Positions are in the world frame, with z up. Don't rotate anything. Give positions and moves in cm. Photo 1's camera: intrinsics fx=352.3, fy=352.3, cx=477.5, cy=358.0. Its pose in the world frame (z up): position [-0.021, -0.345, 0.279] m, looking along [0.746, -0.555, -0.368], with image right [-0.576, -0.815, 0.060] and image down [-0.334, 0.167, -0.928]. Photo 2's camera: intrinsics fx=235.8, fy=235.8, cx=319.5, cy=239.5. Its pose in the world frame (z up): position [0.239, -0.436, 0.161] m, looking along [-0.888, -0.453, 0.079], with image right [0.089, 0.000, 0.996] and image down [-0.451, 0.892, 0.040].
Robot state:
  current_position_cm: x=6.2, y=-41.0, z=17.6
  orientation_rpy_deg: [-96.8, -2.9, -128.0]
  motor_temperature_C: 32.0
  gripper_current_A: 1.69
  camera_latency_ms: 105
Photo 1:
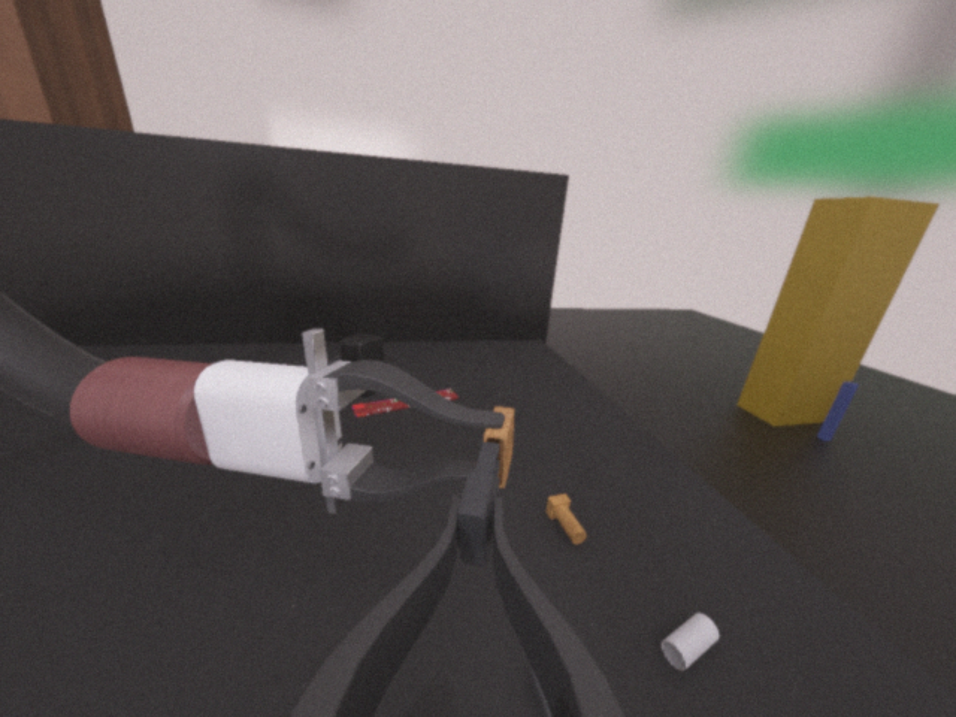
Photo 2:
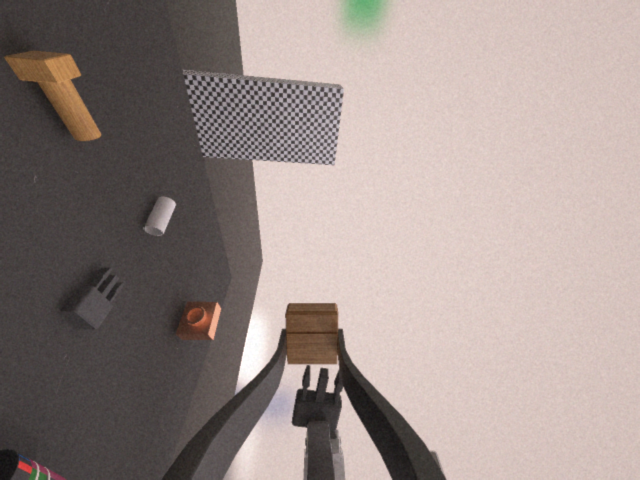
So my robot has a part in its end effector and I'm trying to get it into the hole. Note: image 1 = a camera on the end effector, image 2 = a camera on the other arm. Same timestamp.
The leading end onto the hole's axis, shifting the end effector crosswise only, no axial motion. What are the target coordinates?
x=6.2, y=-41.0, z=16.9

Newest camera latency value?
105 ms
